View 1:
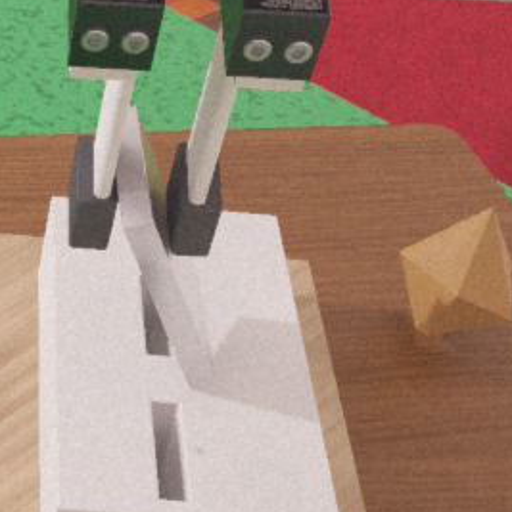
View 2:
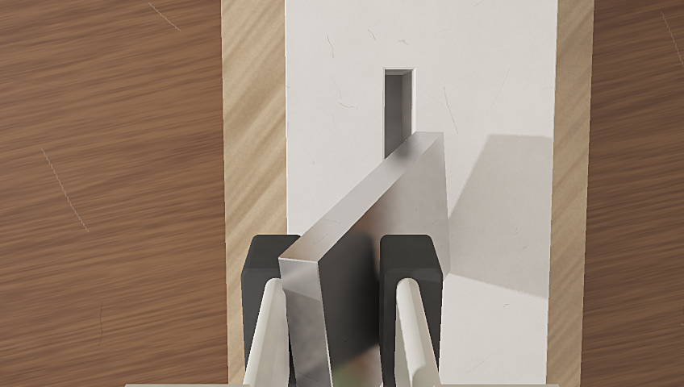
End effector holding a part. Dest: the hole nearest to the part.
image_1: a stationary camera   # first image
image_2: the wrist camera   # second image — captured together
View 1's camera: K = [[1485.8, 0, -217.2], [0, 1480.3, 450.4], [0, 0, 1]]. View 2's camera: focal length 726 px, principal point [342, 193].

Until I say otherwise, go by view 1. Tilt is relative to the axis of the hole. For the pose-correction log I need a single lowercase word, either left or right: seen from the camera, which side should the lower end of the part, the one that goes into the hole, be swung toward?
left
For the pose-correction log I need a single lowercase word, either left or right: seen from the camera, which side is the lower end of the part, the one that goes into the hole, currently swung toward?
right
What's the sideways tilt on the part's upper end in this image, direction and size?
Left, 21°
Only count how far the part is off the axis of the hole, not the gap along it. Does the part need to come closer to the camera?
No.
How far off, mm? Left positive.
-11.1 mm
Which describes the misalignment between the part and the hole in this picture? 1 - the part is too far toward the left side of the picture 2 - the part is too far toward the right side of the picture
2
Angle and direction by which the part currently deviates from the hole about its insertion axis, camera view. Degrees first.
3° counterclockwise
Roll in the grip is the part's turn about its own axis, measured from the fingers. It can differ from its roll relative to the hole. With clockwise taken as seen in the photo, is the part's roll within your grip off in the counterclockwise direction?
Yes
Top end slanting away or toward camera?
toward
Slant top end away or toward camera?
away
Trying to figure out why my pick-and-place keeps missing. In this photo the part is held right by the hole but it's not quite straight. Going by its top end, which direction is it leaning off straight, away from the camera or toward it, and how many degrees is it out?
Toward the camera, 22°
